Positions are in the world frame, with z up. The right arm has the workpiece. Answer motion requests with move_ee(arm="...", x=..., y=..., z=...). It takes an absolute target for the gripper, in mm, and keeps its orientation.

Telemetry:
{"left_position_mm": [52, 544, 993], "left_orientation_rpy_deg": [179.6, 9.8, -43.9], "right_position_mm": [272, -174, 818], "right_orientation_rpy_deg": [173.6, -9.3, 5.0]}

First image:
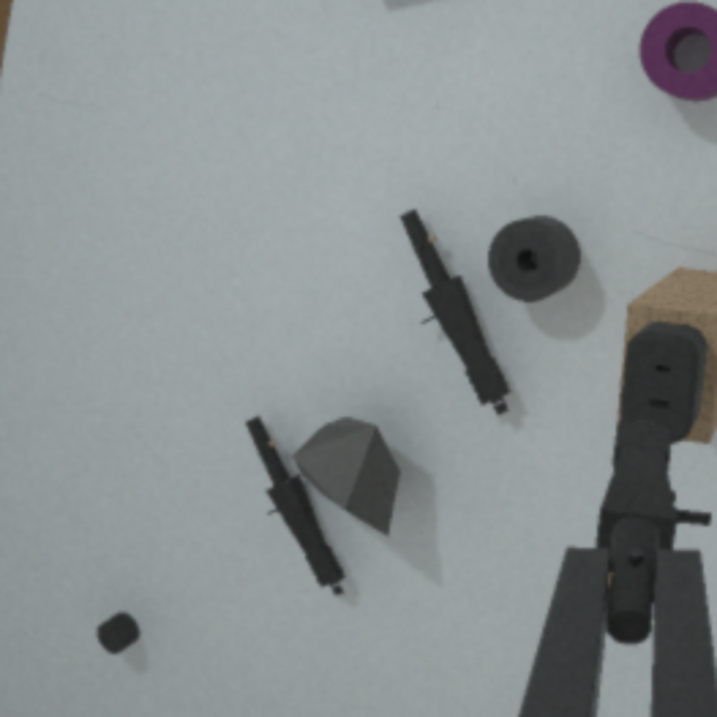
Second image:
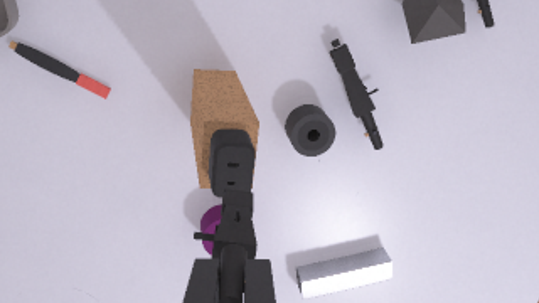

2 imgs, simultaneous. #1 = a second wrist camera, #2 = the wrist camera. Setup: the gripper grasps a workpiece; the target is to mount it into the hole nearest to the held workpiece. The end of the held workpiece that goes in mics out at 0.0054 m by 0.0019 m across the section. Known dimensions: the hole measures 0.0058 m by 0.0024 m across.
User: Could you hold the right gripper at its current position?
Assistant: move_ee(arm="right", x=272, y=-174, z=818)
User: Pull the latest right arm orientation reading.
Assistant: [173.6, -9.3, 5.0]
